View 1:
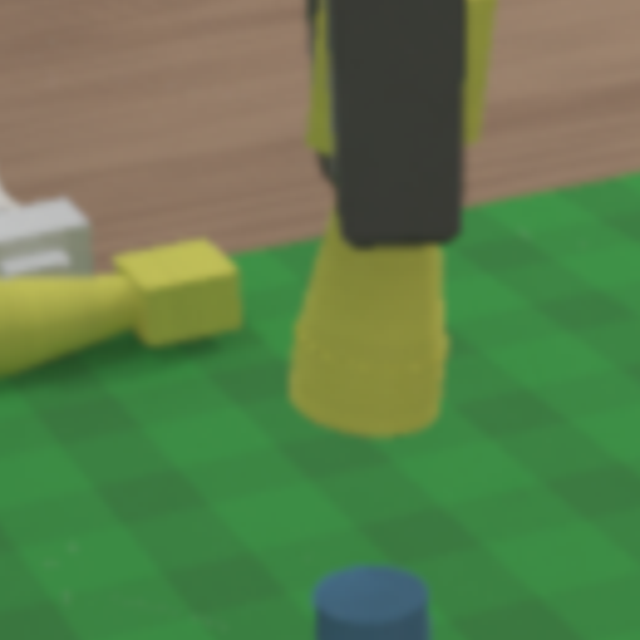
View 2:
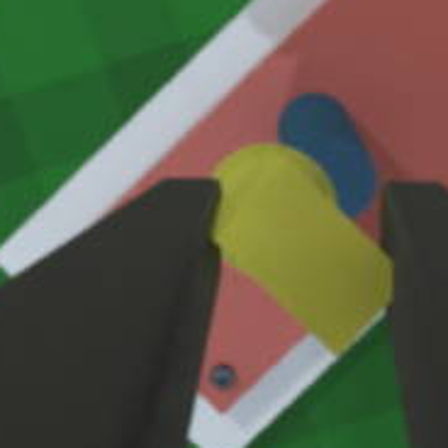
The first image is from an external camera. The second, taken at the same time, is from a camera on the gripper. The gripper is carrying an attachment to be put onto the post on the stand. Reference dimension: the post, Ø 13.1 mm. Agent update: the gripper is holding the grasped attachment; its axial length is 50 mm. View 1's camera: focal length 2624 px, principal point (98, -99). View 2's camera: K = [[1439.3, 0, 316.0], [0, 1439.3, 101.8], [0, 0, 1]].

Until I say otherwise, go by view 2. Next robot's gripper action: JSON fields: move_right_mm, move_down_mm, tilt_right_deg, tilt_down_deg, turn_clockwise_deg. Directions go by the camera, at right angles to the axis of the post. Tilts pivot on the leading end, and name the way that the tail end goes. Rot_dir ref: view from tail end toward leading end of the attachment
{"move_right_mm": 11.1, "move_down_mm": 1.6, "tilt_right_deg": -3, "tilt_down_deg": 9, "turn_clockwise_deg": 0}
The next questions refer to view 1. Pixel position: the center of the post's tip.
(370, 593)
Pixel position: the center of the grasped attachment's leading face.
(363, 401)
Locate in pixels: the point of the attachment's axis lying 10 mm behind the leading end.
(372, 323)
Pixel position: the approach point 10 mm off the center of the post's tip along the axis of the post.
(365, 513)
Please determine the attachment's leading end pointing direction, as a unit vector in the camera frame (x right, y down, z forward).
[-0.08, 0.96, 0.28]
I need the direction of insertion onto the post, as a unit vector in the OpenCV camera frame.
[0.08, 0.97, 0.23]
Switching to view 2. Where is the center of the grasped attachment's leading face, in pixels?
(266, 205)
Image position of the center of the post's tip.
(334, 181)
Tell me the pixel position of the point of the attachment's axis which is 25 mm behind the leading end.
(286, 228)
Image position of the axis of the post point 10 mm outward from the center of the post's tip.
(340, 199)
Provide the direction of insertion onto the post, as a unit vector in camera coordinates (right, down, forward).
[-0.08, -0.19, 0.98]
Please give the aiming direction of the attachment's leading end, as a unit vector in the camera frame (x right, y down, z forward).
[-0.13, -0.04, 0.99]
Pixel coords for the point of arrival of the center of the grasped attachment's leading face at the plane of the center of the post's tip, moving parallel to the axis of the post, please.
(260, 173)
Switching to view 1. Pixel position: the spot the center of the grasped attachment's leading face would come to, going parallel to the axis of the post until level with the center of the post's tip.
(372, 546)
